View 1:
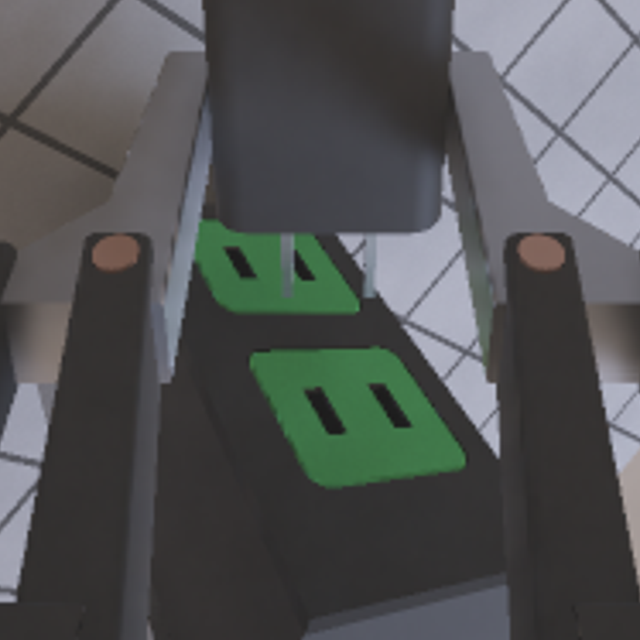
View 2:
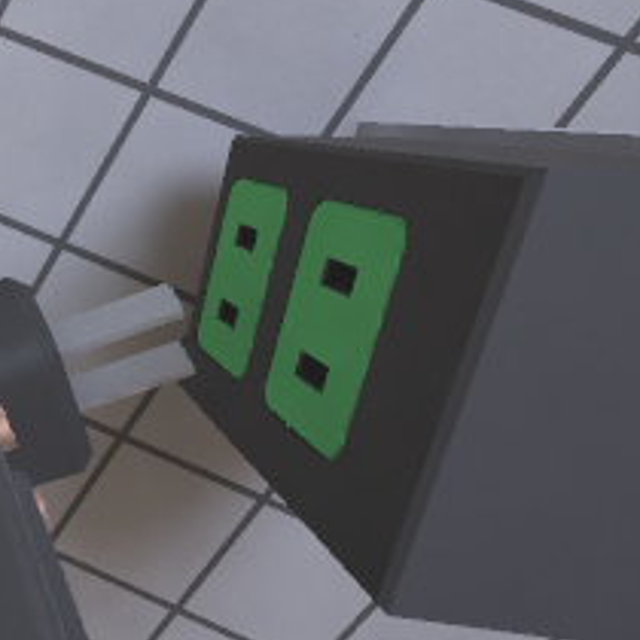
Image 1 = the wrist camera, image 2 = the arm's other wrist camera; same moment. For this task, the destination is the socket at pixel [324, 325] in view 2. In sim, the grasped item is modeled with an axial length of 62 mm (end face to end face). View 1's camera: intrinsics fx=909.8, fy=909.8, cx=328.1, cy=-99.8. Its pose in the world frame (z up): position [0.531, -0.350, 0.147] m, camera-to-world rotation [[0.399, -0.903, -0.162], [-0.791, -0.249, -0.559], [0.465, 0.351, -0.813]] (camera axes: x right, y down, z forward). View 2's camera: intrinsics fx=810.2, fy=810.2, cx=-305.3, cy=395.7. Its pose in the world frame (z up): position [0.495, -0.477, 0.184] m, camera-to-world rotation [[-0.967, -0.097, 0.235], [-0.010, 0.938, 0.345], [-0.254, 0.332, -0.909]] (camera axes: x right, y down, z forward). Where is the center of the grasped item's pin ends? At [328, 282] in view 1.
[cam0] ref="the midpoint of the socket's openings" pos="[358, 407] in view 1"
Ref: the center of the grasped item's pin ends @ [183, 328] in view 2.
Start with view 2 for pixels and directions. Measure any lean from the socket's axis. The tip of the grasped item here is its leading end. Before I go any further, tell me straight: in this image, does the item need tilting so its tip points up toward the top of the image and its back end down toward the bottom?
No
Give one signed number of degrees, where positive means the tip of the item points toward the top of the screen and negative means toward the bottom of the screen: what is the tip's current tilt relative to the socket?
27
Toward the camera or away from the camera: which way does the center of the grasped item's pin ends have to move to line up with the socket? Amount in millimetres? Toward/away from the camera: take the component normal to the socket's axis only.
toward, 13.0 mm
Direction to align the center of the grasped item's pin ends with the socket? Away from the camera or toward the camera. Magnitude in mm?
toward, 13.0 mm
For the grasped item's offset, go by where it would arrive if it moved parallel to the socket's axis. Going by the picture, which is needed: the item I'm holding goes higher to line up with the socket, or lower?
higher
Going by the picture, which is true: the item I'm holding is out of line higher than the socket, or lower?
lower
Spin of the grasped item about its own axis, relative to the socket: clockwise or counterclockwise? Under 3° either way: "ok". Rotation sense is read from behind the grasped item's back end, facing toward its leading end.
clockwise
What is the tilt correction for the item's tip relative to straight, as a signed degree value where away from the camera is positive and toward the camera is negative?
+6°
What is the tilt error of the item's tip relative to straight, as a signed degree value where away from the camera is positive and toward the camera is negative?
-6°
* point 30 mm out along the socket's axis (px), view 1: [441, 240]
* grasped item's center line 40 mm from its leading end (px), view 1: [328, 69]
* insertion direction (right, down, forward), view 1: [-0.40, 0.90, 0.16]
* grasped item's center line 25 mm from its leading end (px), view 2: [14, 387]
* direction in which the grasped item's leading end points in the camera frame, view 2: [0.87, -0.35, -0.35]
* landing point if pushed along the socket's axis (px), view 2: [277, 334]
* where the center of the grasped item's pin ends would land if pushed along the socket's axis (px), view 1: [297, 347]
